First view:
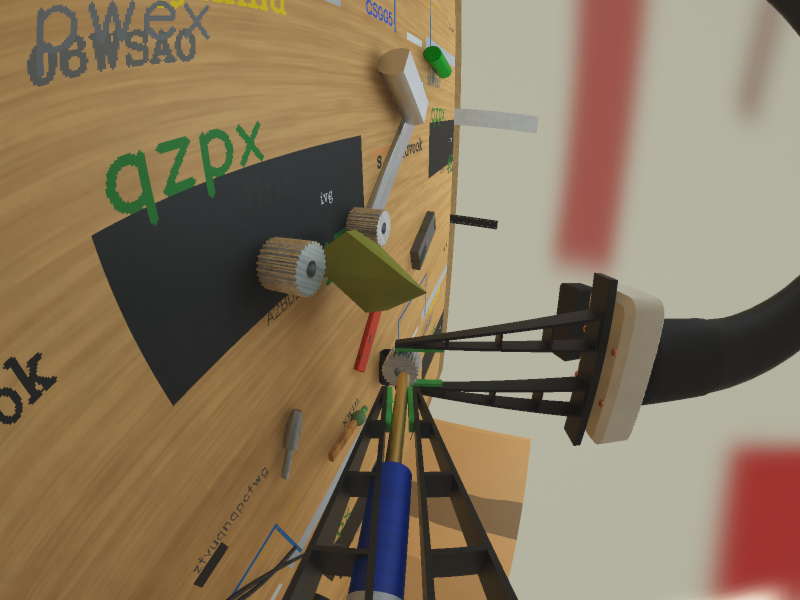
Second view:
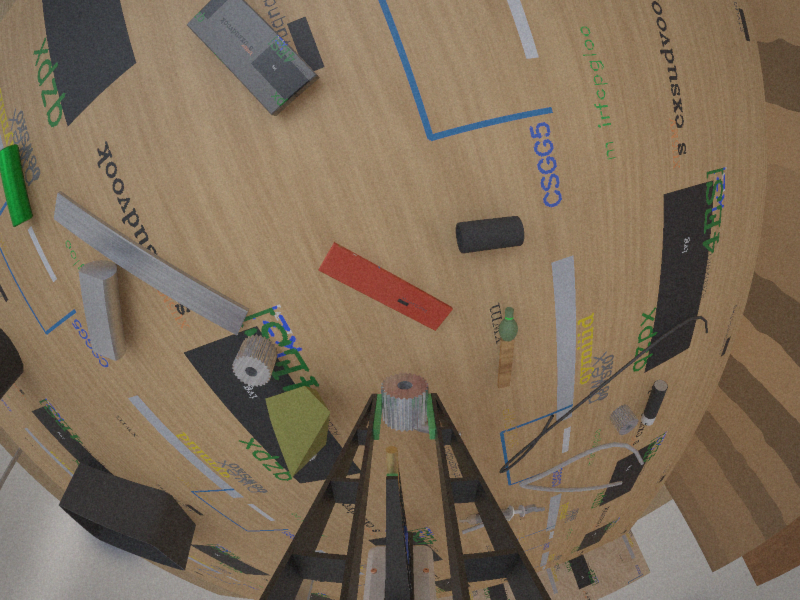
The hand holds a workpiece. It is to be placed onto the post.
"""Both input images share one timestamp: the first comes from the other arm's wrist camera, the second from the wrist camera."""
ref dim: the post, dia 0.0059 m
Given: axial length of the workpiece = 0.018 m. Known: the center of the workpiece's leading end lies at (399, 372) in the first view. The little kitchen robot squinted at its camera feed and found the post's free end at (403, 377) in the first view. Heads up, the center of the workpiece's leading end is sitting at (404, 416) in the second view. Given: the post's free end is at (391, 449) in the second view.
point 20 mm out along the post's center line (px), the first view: (405, 359)
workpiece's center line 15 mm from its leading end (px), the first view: (404, 361)
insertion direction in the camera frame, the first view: [-0.07, 0.28, -0.96]
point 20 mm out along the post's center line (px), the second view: (389, 416)
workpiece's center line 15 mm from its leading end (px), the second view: (404, 391)
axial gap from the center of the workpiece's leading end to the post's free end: 17.8 mm
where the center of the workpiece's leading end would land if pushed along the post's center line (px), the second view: (405, 445)
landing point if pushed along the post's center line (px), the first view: (397, 388)

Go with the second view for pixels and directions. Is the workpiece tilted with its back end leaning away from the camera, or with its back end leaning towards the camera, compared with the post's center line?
towards

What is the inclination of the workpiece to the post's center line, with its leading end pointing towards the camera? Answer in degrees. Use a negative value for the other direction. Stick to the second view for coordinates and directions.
-5.9

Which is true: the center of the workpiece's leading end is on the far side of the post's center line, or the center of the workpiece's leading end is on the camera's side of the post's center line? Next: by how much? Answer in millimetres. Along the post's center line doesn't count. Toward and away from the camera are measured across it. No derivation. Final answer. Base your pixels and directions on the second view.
far side, 2.9 mm
